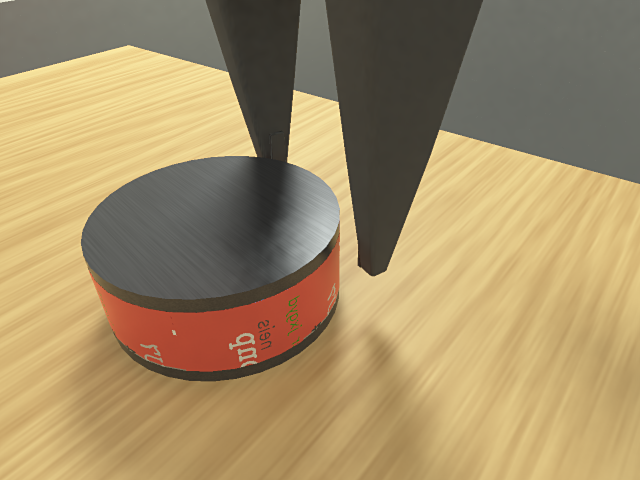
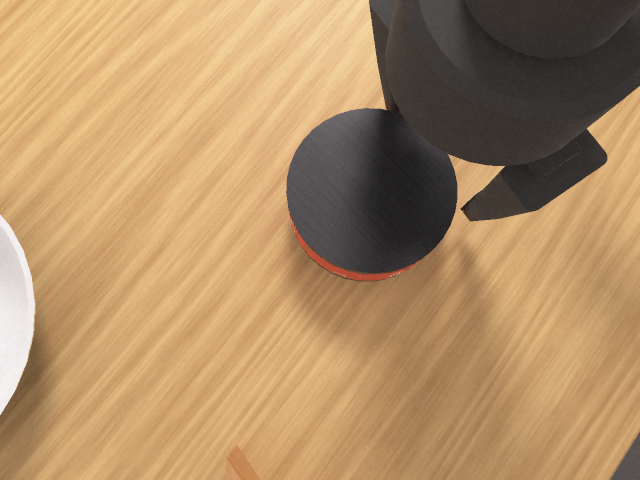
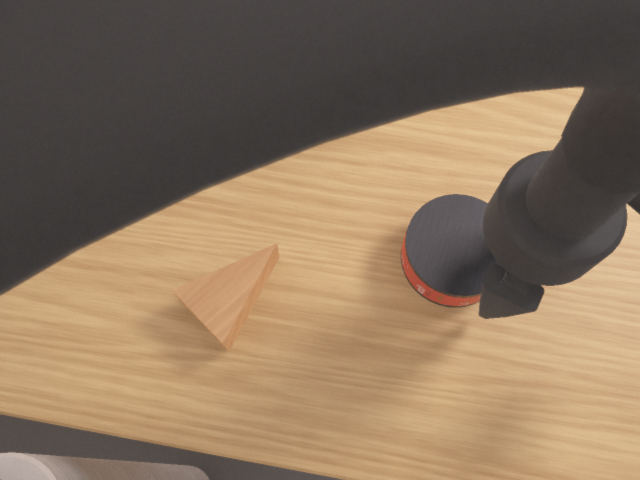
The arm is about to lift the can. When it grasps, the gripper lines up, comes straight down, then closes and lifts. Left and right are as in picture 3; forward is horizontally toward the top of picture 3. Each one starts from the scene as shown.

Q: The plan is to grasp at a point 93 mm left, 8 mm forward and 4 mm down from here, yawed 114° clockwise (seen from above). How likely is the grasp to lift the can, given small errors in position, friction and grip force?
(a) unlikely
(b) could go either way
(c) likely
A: a

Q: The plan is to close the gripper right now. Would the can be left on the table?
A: Yes

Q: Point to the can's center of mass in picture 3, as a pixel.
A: (455, 251)
